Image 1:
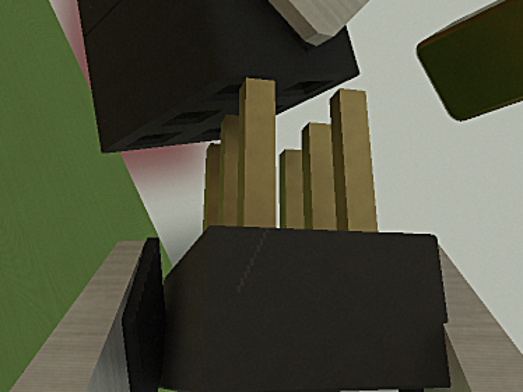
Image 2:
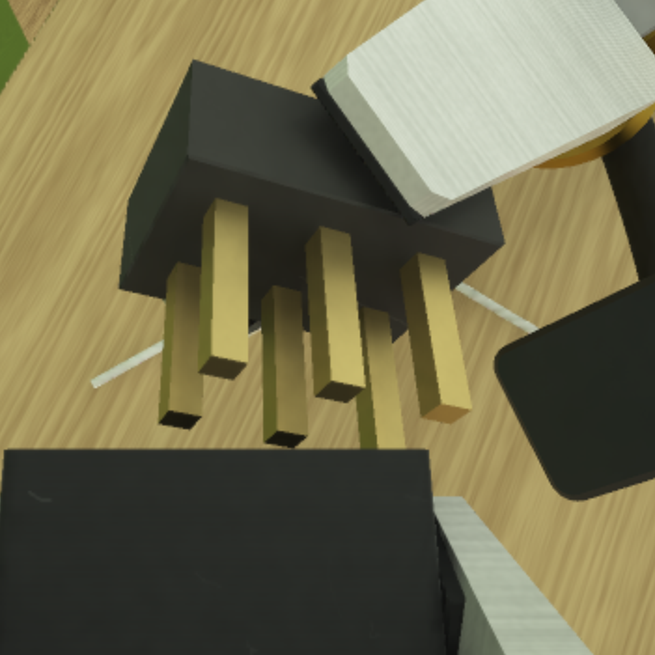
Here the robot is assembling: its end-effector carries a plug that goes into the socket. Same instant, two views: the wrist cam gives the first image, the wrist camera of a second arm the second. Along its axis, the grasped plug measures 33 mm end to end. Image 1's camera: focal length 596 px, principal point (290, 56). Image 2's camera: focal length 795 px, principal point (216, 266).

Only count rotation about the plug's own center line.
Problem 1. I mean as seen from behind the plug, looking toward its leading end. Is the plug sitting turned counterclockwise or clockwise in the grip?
Clockwise
